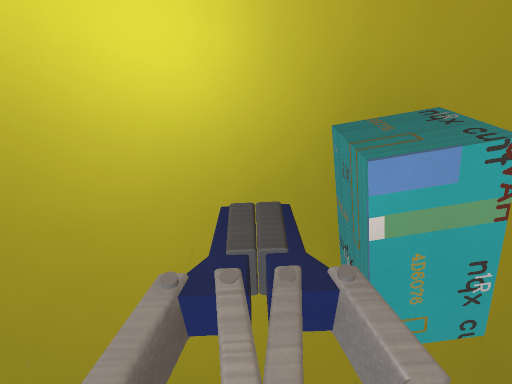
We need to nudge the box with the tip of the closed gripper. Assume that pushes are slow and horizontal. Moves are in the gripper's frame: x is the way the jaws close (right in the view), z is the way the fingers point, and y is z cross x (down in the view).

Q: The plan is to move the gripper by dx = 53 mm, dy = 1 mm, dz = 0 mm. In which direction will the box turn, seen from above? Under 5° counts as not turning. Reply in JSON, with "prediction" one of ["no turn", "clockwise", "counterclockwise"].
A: {"prediction": "no turn"}

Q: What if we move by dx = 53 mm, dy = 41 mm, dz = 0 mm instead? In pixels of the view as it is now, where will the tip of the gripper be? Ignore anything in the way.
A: (380, 291)
